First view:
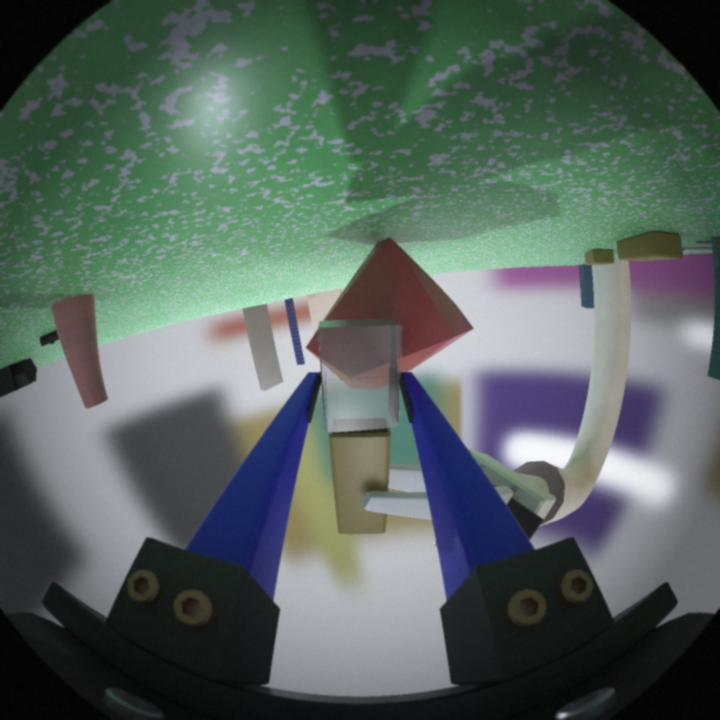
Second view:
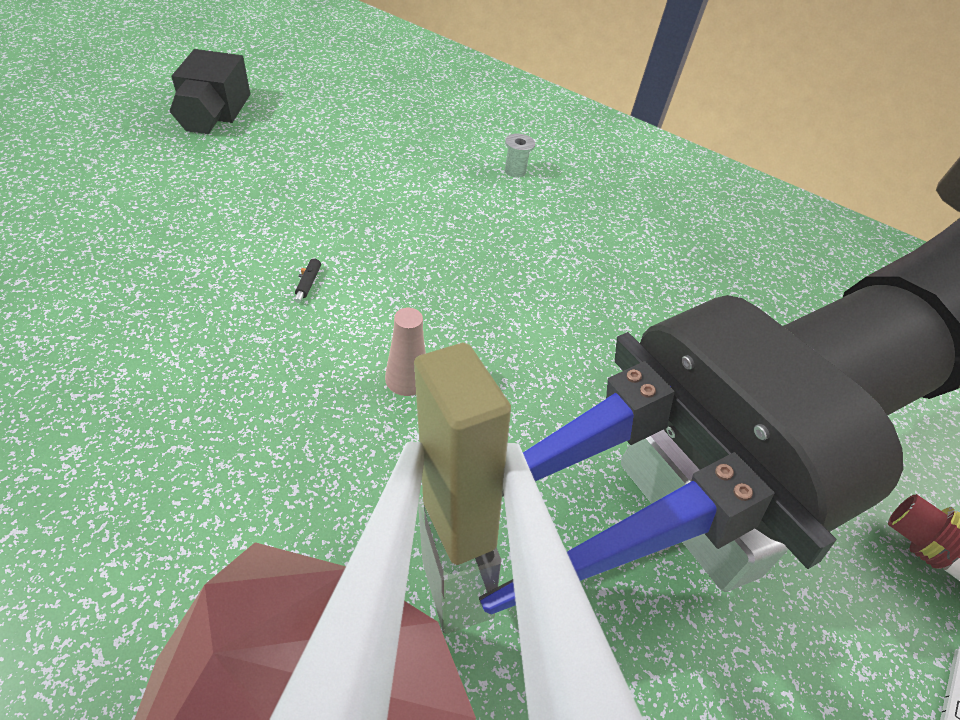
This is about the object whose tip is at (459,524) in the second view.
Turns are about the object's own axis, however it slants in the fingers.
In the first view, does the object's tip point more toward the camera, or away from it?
toward
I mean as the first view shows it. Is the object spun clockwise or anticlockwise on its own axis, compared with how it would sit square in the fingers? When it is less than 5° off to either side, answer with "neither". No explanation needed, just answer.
clockwise
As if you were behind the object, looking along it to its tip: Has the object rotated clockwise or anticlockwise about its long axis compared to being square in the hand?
anticlockwise
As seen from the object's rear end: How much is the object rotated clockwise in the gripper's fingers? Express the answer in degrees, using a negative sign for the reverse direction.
-25
